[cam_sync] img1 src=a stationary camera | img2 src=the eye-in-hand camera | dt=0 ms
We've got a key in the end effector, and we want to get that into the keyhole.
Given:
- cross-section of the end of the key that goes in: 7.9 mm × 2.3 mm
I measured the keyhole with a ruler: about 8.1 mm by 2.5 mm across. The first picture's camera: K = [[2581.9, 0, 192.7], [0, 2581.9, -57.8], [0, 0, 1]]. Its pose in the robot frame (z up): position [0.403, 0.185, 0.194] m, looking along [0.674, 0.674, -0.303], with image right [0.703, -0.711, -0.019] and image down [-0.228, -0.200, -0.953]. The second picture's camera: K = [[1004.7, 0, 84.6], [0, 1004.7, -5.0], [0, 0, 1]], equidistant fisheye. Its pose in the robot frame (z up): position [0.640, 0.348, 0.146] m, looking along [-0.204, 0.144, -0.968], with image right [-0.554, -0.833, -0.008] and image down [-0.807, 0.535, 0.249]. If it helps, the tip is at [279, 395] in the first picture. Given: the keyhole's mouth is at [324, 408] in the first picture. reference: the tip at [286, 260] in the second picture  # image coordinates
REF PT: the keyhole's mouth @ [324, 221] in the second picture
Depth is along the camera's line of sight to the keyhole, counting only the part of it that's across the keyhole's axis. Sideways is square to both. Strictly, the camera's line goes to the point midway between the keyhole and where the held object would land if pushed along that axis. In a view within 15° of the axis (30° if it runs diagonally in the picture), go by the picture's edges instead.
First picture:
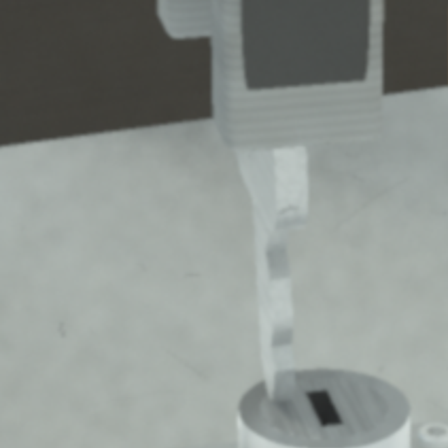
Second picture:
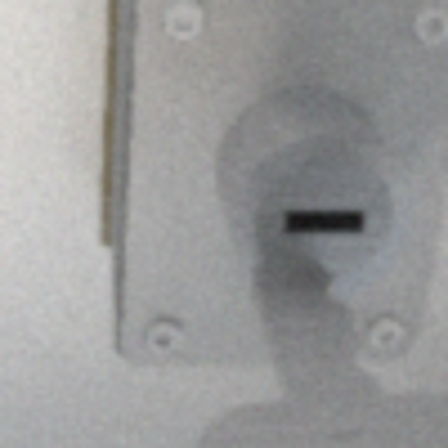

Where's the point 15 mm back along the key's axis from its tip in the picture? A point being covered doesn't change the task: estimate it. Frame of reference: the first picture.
[273, 272]
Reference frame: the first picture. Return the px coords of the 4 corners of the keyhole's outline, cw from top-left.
[304, 392], [326, 390], [344, 424], [321, 427]
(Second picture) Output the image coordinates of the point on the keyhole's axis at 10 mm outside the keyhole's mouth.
[347, 272]
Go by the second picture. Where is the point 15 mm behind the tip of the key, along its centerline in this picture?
[319, 350]
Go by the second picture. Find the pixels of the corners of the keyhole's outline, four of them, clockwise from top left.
[285, 210], [366, 209], [362, 232], [282, 233]
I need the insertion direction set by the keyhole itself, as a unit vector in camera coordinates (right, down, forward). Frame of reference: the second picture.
[0.01, -0.25, 0.97]
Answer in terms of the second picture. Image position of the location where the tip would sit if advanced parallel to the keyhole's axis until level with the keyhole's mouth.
[285, 259]
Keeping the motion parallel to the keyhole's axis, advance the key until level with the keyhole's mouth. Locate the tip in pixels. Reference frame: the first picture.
[280, 397]
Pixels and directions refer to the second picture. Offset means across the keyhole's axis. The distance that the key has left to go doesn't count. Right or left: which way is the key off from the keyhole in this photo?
It's off to the left.
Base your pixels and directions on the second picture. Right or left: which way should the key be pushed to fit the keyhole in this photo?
It should be pushed to the right.
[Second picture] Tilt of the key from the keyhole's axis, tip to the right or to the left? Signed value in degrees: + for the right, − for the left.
0
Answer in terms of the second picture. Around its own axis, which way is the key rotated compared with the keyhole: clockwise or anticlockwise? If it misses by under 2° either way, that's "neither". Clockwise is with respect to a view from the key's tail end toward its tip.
neither
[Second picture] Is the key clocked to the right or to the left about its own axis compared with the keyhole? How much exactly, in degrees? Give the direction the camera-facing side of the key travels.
0°
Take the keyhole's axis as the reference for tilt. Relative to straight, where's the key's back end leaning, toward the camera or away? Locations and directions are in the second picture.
It's leaning away from the camera.
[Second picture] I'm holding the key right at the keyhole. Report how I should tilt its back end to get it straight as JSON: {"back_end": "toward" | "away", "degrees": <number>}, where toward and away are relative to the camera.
{"back_end": "toward", "degrees": 3}
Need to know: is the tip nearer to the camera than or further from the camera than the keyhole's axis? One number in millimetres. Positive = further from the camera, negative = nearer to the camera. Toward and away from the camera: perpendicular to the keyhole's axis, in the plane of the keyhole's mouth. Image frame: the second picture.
+2
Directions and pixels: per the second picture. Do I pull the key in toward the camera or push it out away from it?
Pull it in toward the camera, 2 mm.
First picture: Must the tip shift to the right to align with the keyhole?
yes
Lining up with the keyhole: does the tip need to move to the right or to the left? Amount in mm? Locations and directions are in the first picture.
5 mm right
